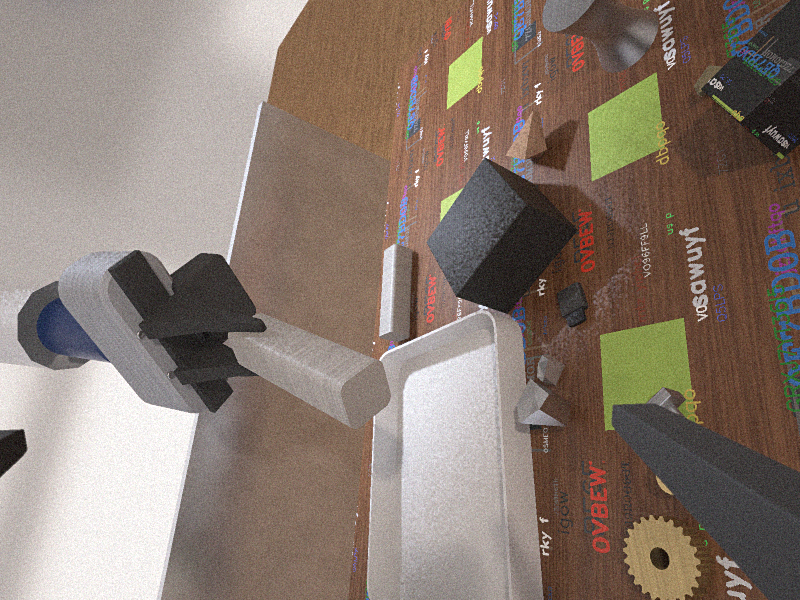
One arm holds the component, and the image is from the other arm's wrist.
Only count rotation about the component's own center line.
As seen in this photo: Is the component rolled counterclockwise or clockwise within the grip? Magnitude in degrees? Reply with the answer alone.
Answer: 9° clockwise
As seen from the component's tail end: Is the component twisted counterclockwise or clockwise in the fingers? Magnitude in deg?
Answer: 9° counterclockwise
